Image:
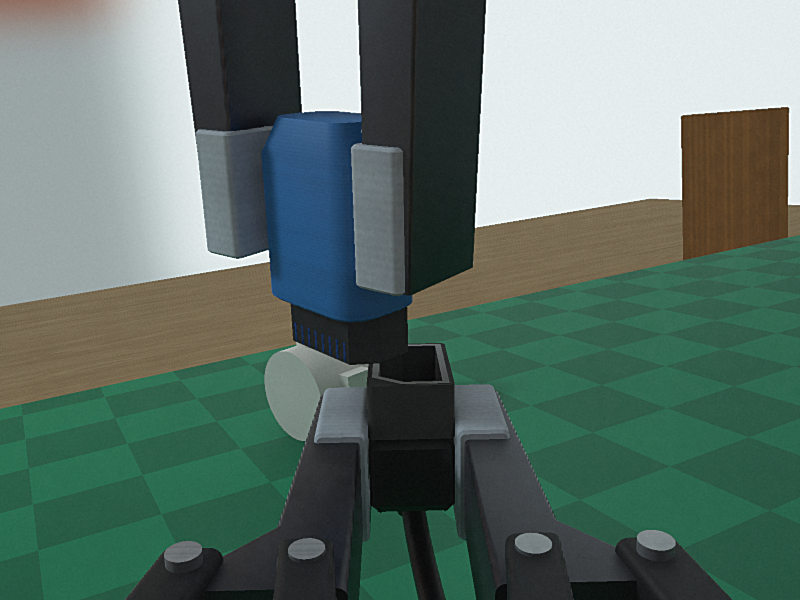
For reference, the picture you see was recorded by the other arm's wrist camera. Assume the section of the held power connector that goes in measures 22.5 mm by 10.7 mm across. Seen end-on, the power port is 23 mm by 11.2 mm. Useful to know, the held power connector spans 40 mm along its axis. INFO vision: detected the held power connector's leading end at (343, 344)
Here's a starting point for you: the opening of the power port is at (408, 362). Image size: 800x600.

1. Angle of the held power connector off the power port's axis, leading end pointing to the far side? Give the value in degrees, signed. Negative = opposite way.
7.1
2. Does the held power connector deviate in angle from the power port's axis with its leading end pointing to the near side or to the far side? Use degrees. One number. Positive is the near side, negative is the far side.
-7.1
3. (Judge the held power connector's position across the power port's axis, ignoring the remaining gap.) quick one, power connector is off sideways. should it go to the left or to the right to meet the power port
to the right
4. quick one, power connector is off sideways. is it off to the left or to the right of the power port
to the left
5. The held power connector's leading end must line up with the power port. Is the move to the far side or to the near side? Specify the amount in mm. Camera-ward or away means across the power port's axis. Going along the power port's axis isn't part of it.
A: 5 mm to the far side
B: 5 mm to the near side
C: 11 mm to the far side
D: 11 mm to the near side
A
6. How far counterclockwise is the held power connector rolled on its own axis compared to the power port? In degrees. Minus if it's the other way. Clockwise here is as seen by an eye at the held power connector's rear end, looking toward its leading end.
43.5
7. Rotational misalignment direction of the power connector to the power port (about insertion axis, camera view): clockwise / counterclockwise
counterclockwise
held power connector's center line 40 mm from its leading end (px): (333, 118)
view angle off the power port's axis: 73.1°
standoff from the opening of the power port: 5 mm
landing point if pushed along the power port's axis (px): (344, 372)
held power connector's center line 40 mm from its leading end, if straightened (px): (334, 117)
